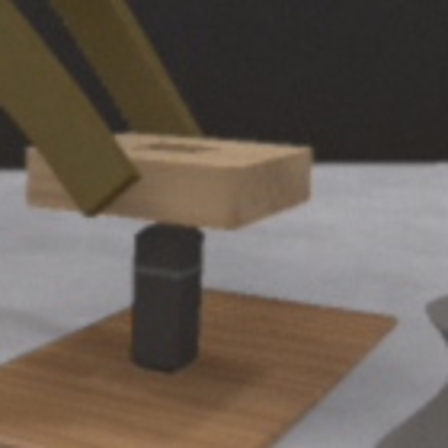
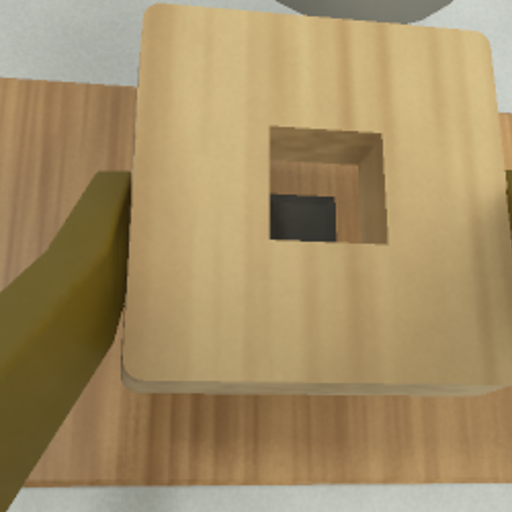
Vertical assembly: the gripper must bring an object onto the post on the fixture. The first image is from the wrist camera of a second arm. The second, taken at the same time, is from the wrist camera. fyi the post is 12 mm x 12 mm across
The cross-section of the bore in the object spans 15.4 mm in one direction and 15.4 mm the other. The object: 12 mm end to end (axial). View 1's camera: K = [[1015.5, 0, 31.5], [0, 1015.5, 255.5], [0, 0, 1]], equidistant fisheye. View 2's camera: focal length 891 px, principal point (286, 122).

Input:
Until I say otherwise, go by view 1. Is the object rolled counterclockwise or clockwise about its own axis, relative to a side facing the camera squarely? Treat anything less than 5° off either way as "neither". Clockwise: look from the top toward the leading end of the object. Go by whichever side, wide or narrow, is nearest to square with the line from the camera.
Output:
Clockwise
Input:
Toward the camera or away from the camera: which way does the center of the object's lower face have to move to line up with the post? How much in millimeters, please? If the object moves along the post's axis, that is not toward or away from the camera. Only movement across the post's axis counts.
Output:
Away, 0.4 mm
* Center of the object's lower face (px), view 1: (174, 202)
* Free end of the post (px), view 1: (170, 225)
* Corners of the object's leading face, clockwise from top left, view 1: (21, 205), (129, 180), (312, 200), (234, 231)
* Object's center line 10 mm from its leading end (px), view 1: (175, 158)
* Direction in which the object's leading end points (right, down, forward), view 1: [-0.01, 0.98, 0.21]
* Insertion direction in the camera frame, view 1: [-0.01, 0.98, 0.21]
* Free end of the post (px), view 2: (300, 229)
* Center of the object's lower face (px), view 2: (307, 213)
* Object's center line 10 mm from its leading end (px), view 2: (323, 190)
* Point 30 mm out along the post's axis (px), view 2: (352, 156)
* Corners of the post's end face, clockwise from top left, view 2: (273, 202), (325, 204), (327, 257), (273, 255)
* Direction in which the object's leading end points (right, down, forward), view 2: [-0.19, 0.39, 0.90]
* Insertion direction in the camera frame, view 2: [-0.19, 0.39, 0.90]
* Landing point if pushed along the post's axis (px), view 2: (300, 224)
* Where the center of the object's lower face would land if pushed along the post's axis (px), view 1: (173, 225)
